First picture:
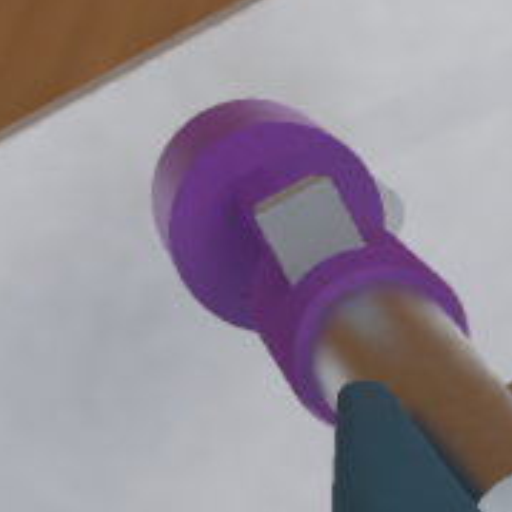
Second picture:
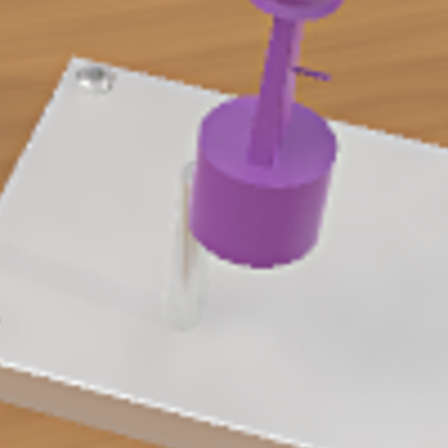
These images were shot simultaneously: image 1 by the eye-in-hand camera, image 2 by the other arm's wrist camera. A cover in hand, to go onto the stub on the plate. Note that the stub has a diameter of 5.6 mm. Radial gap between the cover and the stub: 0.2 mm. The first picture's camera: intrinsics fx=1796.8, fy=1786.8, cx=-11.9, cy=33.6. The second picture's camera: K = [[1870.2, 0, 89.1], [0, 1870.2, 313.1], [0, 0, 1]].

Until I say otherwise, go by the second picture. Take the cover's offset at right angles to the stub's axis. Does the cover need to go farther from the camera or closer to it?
Farther from the camera, by 8 mm.

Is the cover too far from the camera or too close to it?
Too close to the camera, by 8 mm.

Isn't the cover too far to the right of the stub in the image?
Yes

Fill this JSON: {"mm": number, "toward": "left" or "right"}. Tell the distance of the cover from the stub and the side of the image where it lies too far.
{"mm": 8, "toward": "right"}
